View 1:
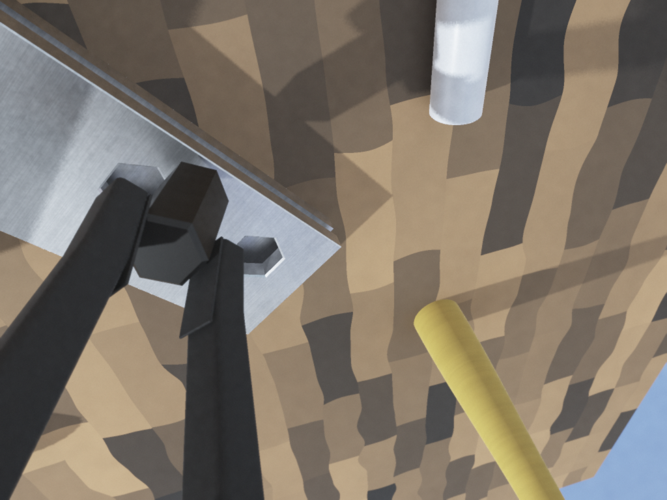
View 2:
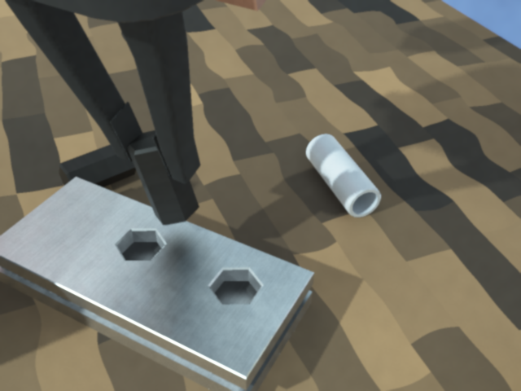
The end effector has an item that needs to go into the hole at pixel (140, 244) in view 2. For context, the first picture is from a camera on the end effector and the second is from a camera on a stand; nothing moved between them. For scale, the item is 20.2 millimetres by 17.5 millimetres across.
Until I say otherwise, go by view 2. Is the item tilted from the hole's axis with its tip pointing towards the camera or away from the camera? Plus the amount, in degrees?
10° towards

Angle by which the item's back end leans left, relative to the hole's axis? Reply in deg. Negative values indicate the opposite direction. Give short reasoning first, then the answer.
Tip at (178, 213)
30 mm back along its center line: (155, 154)
If it were straight, that would be at (172, 157)
The difference has a component of 16.2 px left
At about 2.51 px/mm, that's 16.2 / 2.51 = 6.5 mm
Its back end leans asin(6.5 / 30) = 13° that way, so its tip points right
=> 13

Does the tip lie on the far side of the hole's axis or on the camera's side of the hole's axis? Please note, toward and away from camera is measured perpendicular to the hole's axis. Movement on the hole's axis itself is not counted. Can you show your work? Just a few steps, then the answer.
View 2: tip at (178, 213), hole at (140, 244)
View 1: tip at (195, 191), hole at (137, 192)
Let g be the gap along the axis, d the offset away from view 2's camera, and s the offset to the right in view 2
s ≈ 17.6 mm
In view 2 it looks 10.2 mm out along the axis: 0.72 g + 0.7 d - 0.03 s = 10.2
In view 1 it looks -2.3 mm out along the axis: 0.53 g - 0.82 d - 0.2 s = -2.3
Solving: g = 10.0 mm, d = 5.0 mm
=> Far side
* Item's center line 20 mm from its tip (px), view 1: (180, 220)
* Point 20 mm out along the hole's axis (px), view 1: (134, 230)
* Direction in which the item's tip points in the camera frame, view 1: [-0.05, -0.49, 0.87]
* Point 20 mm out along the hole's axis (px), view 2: (134, 209)
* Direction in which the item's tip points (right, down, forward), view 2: [0.24, 0.81, 0.53]
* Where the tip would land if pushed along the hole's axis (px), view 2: (179, 230)
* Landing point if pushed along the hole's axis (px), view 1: (194, 174)
